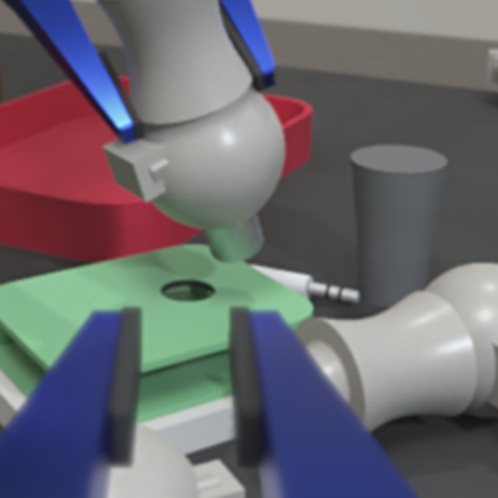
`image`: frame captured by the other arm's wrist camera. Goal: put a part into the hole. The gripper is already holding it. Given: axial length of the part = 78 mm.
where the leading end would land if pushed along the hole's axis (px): [236, 292]
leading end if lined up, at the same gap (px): [187, 246]
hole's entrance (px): [187, 290]
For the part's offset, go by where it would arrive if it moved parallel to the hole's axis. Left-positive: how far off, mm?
-11.2 mm
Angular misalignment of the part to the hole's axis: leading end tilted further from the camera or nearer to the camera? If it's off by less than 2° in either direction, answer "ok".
further
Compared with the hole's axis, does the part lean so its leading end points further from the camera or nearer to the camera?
further
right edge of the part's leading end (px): [262, 241]
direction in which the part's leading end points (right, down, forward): [0.27, 0.85, 0.45]
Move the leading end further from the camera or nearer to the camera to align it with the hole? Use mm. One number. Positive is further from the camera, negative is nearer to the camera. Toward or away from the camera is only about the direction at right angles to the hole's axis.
0.5
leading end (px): [237, 247]
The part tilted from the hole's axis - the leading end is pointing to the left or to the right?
right
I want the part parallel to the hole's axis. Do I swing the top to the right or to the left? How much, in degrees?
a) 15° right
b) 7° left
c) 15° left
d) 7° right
a
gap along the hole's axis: 11.0 mm
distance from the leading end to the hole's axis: 11.2 mm
